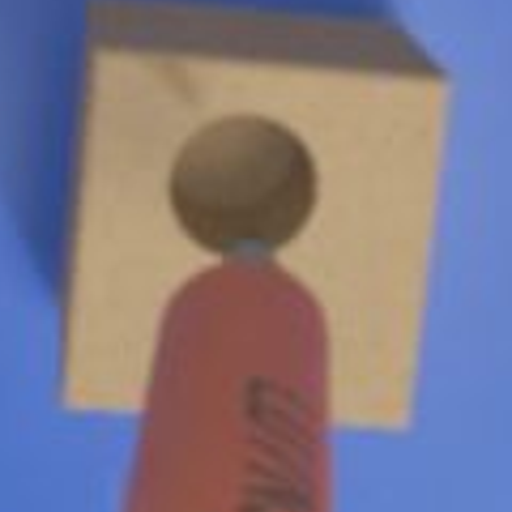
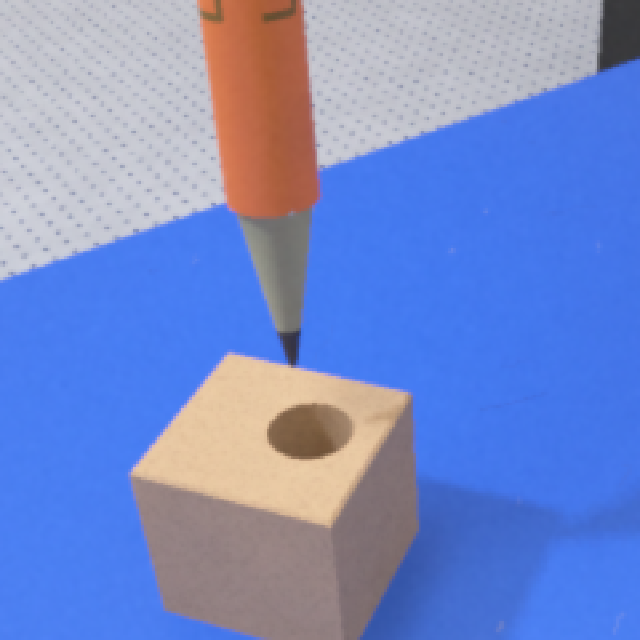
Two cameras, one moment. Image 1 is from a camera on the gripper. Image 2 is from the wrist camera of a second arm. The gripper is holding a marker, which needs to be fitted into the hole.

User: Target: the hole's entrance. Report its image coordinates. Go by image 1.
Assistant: (243, 187)
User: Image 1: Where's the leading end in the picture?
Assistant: (252, 238)
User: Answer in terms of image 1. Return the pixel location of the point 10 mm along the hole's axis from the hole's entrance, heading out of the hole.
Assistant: (250, 207)
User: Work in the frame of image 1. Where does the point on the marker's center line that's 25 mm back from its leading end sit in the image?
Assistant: (246, 311)
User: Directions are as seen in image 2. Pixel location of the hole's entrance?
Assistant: (310, 430)
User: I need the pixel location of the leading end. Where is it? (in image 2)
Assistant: (293, 365)
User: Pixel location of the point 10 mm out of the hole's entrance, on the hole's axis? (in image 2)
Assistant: (305, 392)
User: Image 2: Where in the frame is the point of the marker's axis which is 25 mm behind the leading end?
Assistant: (279, 246)
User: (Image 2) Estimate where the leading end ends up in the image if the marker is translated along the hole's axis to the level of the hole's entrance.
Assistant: (300, 428)
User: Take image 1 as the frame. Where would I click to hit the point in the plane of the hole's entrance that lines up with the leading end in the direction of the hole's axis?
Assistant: (241, 204)
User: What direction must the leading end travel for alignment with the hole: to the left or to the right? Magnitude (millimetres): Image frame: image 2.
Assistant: 1.8 mm right
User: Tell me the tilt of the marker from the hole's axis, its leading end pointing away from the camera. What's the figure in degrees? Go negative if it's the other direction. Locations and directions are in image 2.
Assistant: -7
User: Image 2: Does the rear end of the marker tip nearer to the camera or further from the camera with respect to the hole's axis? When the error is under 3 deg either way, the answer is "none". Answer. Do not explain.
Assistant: further
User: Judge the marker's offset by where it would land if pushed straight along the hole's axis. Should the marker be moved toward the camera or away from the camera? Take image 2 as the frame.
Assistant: toward the camera
